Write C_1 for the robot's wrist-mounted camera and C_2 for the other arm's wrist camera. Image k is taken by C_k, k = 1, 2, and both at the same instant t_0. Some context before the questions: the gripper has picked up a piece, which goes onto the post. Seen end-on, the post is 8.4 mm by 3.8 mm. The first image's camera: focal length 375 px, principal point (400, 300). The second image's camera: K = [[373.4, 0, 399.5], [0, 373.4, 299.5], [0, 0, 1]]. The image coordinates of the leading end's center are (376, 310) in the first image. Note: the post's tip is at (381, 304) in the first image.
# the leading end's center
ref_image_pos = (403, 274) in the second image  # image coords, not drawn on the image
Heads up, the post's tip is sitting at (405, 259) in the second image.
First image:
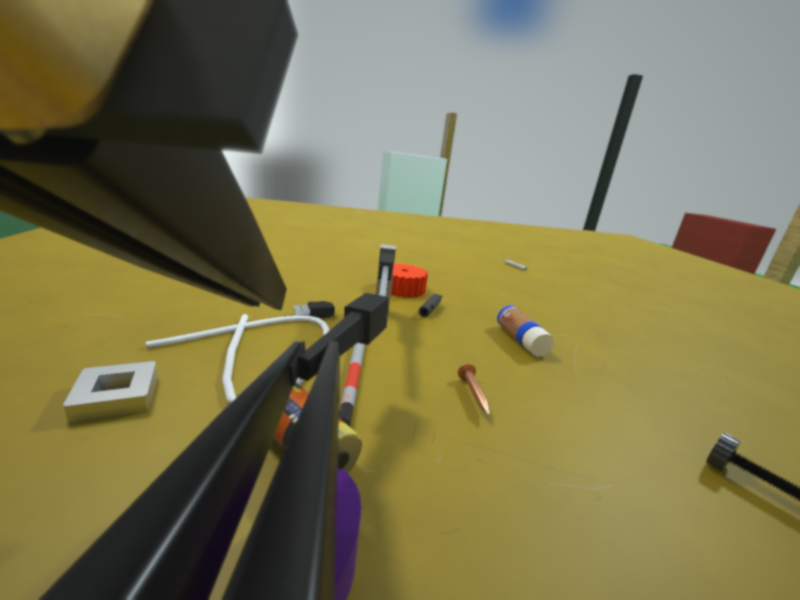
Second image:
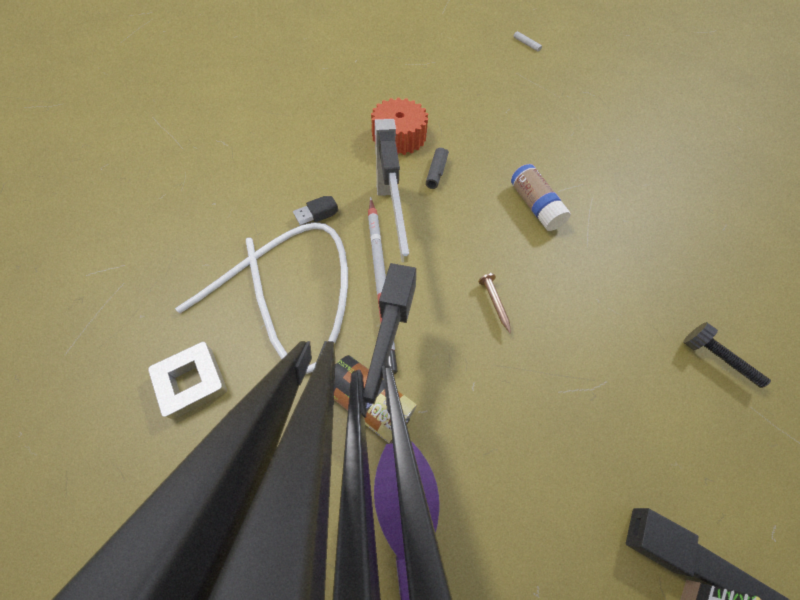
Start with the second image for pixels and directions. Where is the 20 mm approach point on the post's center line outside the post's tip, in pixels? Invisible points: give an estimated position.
(410, 288)

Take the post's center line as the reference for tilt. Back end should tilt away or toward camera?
away

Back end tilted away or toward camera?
toward

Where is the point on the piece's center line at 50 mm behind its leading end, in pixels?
(380, 356)

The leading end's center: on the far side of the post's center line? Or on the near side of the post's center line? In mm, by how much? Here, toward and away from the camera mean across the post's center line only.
near side, 0.9 mm

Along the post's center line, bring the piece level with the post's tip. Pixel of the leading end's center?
(400, 258)

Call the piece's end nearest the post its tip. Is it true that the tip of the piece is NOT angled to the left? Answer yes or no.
yes

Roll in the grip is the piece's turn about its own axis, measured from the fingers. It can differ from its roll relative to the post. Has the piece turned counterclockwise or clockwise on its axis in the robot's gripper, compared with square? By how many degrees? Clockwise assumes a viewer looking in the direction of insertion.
clockwise, 4 degrees

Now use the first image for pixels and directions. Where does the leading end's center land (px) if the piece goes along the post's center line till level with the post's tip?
(377, 303)

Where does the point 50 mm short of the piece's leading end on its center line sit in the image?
(331, 345)

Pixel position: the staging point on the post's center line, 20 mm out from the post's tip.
(379, 318)

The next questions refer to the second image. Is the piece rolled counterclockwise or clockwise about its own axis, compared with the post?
counterclockwise

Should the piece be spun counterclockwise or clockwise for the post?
Clockwise
